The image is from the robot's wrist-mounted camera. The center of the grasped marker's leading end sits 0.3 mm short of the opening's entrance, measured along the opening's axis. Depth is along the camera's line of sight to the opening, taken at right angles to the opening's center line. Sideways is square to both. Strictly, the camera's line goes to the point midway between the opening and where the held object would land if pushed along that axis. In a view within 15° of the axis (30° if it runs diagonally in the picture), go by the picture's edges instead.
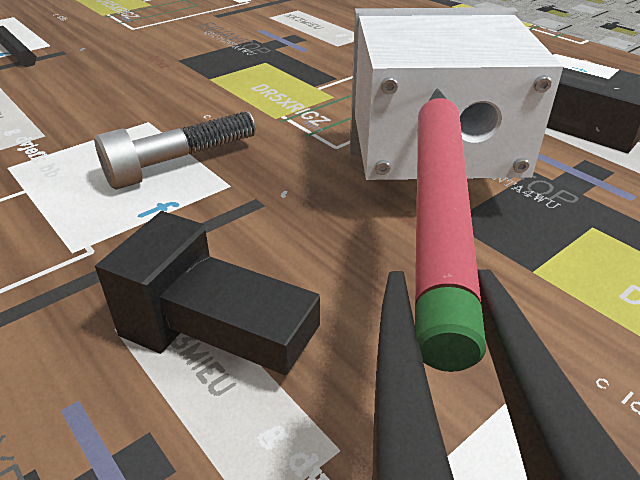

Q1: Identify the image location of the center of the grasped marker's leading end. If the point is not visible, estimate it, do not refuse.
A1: (437, 90)

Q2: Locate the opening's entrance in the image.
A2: (478, 122)

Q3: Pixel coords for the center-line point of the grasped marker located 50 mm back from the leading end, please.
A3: (441, 171)

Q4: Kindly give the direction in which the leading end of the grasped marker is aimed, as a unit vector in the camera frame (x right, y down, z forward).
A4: [0.14, -0.62, 0.78]

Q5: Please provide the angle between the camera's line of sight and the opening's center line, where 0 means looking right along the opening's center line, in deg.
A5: 32°

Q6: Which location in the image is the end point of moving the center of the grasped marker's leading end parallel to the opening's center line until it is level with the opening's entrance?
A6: (437, 89)

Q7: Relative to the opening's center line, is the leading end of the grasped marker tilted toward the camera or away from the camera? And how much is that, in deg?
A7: Away, 6°

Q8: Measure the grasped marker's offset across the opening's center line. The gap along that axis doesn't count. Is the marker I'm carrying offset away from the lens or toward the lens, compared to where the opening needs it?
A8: It's offset toward the lens.

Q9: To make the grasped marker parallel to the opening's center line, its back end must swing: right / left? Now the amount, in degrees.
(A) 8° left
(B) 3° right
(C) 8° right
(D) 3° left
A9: C

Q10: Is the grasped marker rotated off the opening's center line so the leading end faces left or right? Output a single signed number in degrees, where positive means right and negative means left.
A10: 8

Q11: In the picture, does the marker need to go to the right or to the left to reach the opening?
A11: It needs to go to the right.

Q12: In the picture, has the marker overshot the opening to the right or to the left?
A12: It has overshot to the left.
